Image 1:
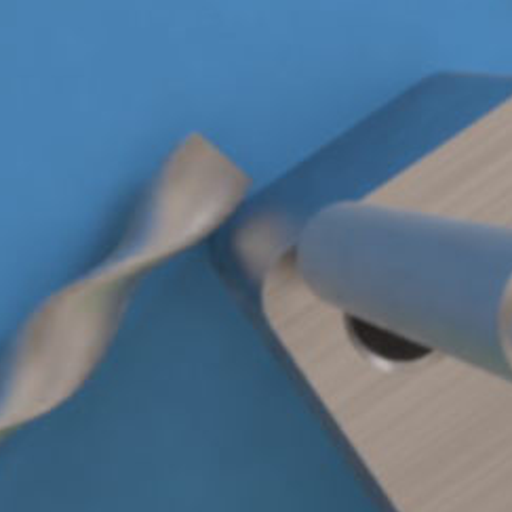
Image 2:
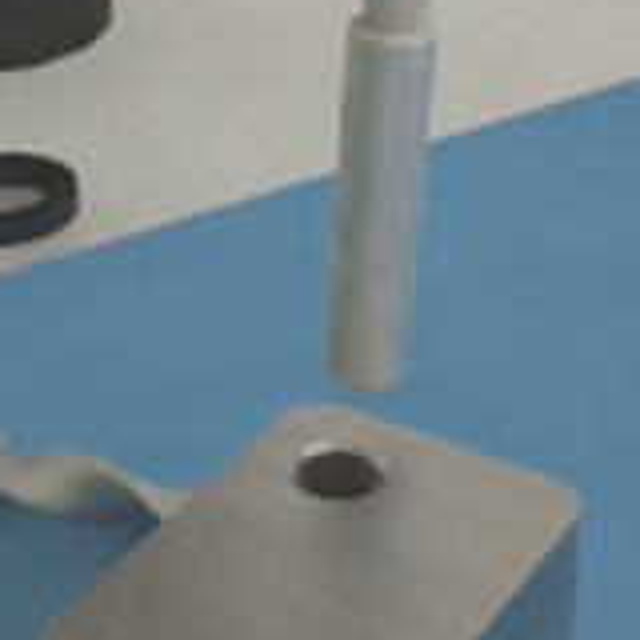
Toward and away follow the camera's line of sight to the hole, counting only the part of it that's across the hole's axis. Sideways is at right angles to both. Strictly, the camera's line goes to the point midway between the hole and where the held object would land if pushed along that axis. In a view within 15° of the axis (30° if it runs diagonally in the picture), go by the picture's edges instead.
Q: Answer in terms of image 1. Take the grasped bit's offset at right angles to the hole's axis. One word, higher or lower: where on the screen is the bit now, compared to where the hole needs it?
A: higher

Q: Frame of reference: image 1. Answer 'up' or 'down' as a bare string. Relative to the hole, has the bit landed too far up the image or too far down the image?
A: up

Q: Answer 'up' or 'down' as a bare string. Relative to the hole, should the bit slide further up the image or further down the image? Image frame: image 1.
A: down

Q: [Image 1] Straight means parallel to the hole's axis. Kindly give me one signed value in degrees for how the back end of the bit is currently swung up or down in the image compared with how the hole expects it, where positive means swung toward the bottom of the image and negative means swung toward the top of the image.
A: -4°

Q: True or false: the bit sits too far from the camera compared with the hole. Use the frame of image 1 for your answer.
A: False

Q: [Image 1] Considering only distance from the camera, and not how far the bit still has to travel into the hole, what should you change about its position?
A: Move it farther from the camera
